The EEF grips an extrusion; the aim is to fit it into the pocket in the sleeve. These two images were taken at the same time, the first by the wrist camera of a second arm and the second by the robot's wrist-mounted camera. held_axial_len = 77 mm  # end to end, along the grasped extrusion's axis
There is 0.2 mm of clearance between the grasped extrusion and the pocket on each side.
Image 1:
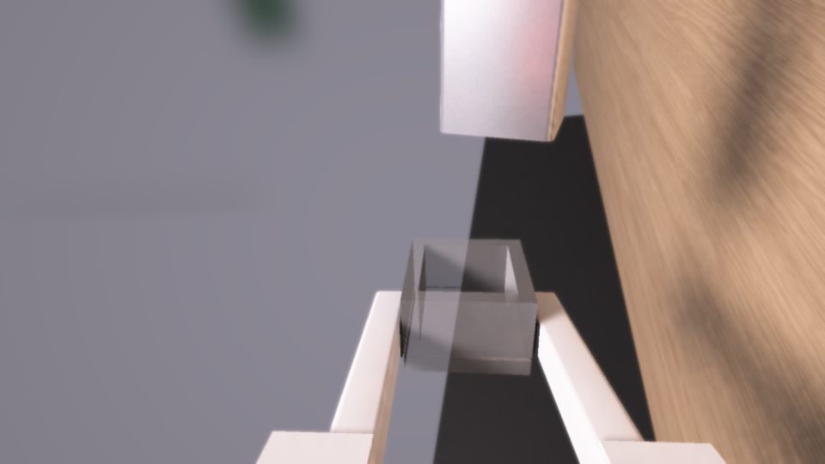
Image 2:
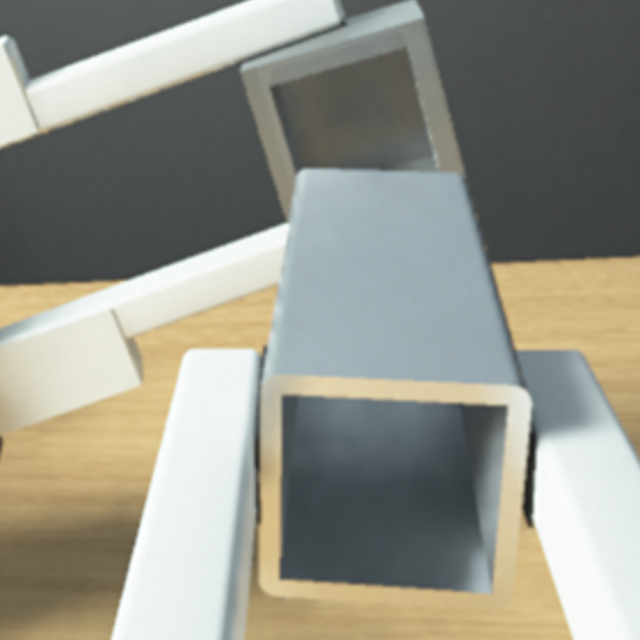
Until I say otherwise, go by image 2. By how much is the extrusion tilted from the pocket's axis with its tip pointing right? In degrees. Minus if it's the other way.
1.4
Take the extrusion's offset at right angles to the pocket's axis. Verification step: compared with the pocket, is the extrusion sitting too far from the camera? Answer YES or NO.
YES
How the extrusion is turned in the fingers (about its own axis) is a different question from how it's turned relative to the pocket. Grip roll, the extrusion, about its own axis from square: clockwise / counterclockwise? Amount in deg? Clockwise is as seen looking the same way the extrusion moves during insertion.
1.8° clockwise
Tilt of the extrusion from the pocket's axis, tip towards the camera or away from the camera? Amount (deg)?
1.1° towards
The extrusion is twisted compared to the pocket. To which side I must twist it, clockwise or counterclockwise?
Counterclockwise
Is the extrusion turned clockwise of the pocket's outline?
Yes.
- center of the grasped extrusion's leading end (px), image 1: [504, 123]
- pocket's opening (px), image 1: [466, 266]
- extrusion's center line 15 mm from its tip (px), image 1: [508, 67]
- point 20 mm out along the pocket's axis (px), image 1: [467, 212]
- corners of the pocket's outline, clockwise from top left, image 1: [424, 244], [507, 245], [518, 293], [418, 290]
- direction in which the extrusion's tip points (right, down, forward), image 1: [0.02, 0.88, 0.47]
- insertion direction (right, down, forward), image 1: [0.04, 0.90, 0.44]
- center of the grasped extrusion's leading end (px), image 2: [378, 250]
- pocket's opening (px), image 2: [356, 133]
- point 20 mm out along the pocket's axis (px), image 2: [358, 158]
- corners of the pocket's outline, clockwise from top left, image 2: [268, 86], [406, 46], [442, 179], [308, 215]
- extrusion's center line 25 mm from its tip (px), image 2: [380, 308]
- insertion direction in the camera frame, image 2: [0.09, -0.31, 0.95]
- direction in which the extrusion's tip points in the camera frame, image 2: [0.11, -0.33, 0.94]
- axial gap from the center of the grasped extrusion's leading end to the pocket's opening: 0.0475 m
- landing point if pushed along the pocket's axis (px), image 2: [369, 175]
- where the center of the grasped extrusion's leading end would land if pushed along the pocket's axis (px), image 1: [496, 266]
